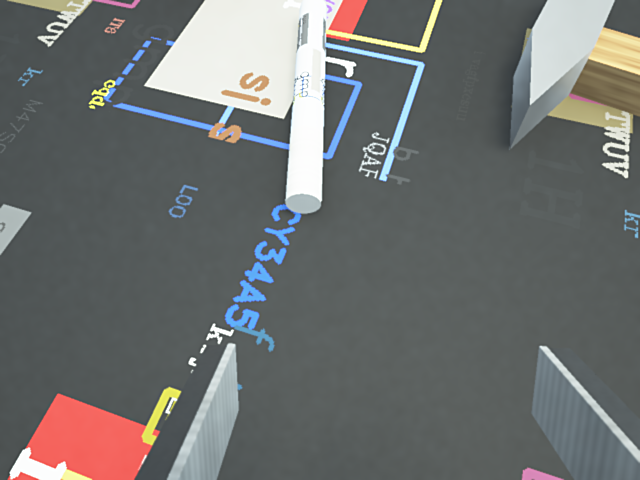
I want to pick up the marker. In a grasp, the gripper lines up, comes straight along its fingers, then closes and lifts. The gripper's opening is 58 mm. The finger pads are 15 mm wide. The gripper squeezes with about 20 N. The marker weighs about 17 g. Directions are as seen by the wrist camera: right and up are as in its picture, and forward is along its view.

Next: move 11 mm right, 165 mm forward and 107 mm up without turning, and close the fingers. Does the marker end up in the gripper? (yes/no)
no
